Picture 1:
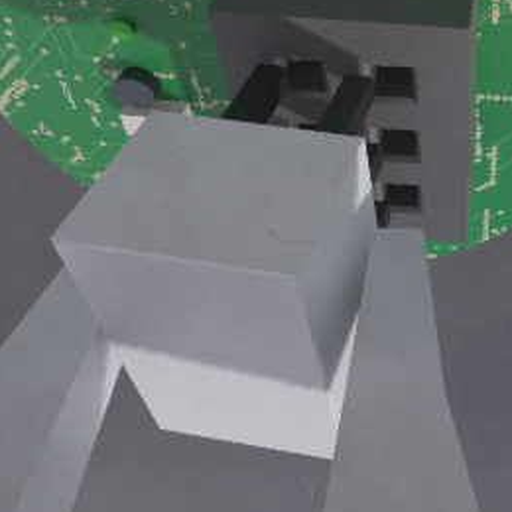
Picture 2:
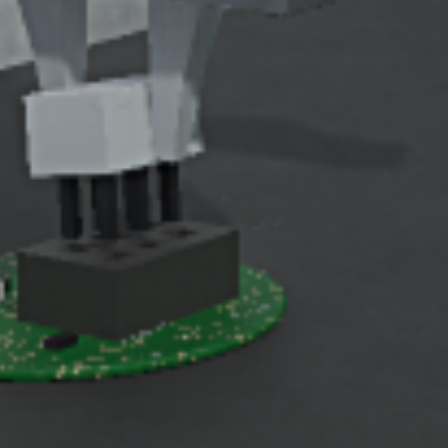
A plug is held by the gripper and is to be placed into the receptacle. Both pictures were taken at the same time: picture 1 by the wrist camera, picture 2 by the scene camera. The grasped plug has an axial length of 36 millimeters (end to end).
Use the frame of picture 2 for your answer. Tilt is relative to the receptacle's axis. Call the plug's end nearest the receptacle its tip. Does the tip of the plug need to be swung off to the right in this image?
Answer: No.
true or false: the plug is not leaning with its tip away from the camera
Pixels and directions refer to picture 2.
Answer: true
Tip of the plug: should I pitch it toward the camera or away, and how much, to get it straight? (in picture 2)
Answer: Away, 7°
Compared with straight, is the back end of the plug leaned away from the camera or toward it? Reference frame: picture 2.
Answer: Away from the camera
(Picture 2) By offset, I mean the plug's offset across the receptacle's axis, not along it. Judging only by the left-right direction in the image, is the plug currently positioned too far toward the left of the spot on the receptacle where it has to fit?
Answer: Yes
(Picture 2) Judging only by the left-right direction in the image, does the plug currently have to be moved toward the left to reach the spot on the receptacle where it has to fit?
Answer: No
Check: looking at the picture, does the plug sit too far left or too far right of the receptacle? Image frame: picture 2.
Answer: Too far left
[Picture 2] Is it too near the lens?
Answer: No
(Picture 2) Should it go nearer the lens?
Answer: Yes
